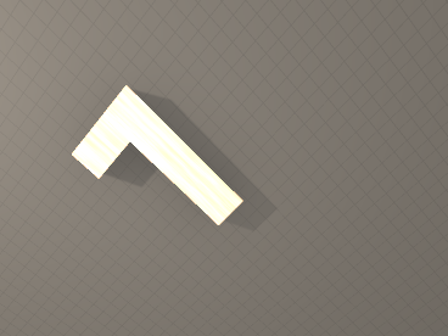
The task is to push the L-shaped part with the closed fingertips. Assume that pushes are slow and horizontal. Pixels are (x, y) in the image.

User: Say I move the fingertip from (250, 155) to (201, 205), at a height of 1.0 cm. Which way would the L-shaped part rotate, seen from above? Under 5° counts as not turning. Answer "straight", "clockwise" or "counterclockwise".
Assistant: clockwise
